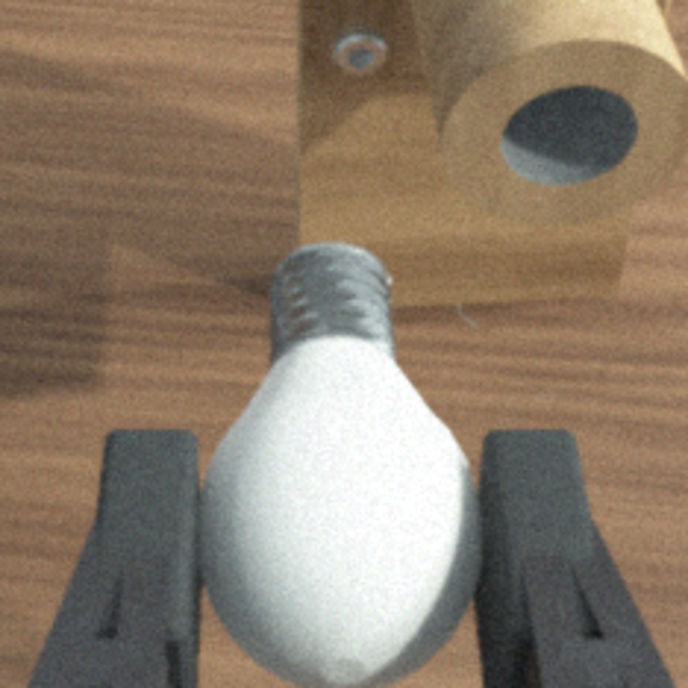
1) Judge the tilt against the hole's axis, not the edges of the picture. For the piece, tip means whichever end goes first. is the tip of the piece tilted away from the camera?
yes
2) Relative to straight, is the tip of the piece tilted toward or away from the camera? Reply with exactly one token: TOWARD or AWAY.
AWAY
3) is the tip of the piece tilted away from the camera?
yes
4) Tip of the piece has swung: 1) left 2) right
2
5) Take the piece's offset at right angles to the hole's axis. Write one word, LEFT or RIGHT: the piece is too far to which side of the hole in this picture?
LEFT
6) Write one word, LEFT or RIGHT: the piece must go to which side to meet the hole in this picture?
RIGHT
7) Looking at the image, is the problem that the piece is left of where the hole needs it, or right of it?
It's left of it.
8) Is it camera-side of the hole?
No.
